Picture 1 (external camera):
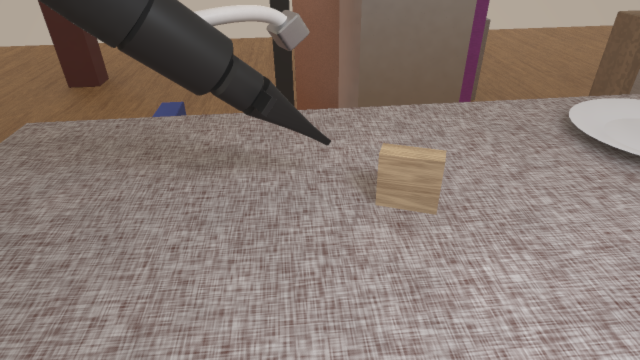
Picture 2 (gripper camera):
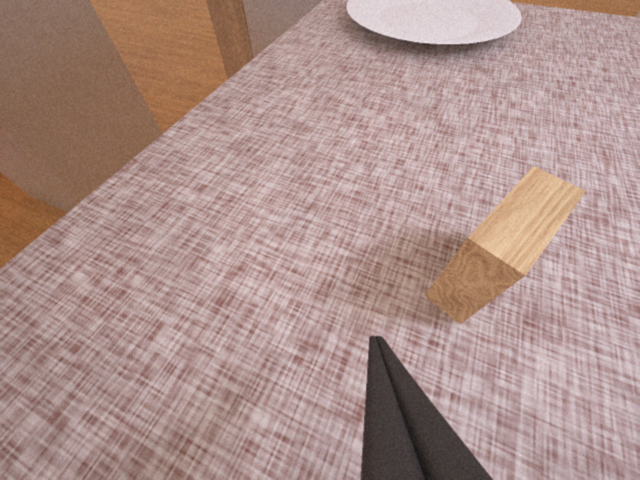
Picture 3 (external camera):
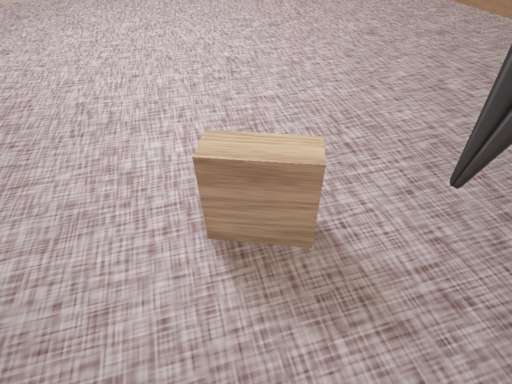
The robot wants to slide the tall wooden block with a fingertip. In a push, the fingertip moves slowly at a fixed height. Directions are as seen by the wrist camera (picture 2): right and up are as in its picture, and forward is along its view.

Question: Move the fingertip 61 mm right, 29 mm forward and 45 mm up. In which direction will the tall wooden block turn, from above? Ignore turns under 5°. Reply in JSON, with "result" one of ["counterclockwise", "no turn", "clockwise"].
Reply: {"result": "clockwise"}

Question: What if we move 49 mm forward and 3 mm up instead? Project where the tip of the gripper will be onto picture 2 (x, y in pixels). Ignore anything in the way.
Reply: (357, 305)

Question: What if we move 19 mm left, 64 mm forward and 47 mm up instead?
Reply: (324, 227)

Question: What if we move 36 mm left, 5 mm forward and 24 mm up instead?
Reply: (283, 277)

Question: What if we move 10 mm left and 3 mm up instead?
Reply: (348, 333)

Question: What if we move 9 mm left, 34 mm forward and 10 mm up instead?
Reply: (343, 298)

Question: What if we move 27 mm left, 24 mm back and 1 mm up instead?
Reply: (300, 368)

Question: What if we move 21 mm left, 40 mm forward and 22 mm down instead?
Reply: (320, 356)

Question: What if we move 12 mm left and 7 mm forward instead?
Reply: (342, 336)
